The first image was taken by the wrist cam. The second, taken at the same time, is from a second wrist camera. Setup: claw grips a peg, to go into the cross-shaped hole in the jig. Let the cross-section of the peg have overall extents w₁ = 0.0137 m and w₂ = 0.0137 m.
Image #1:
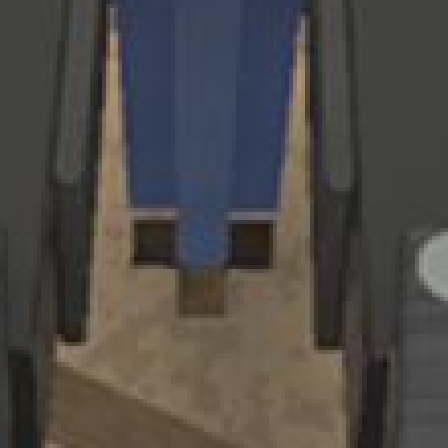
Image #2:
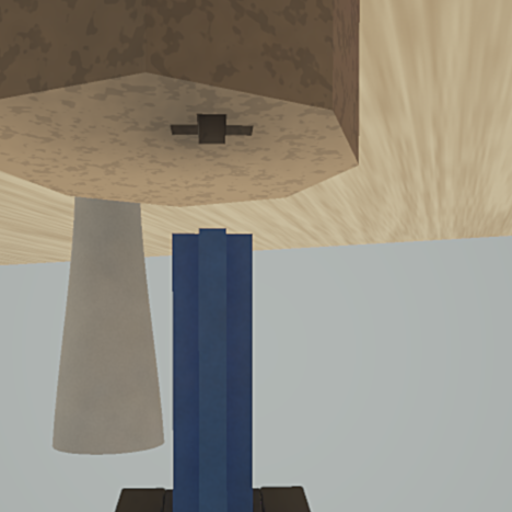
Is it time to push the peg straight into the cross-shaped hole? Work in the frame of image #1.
Yes. It's lined up and straight, so push it straight in.
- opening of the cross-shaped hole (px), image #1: (203, 243)
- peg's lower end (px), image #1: (203, 186)
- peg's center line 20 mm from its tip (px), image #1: (205, 111)
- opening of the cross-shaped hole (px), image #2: (211, 130)
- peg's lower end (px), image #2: (212, 235)
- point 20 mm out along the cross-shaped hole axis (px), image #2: (212, 247)
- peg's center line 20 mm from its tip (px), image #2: (212, 351)
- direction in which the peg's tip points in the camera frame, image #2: [0.00, -1.00, -0.02]
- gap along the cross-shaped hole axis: 18.0 mm
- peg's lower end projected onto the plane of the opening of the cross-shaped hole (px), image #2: (212, 130)
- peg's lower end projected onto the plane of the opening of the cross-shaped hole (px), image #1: (202, 243)
